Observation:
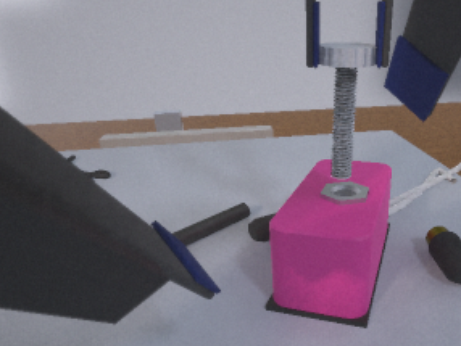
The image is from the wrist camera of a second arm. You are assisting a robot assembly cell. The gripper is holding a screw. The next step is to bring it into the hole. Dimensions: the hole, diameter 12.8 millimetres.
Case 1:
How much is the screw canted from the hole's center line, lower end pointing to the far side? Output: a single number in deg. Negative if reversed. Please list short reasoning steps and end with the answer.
If it were straight, the screw would be seen about 69° from end-on
It's seen about 67° from end-on
Its top leans 69 - 67 = 2° to the near side, so its lower end points to the far side
=> +2
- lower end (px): (341, 175)
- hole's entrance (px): (345, 190)
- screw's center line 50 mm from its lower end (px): (345, 85)
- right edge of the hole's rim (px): (356, 190)
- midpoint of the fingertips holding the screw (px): (347, 64)
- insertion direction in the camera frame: [0.01, 0.90, 0.43]
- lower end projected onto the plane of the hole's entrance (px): (340, 187)
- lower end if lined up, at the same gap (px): (345, 178)
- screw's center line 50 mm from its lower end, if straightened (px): (343, 84)
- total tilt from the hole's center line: 2°
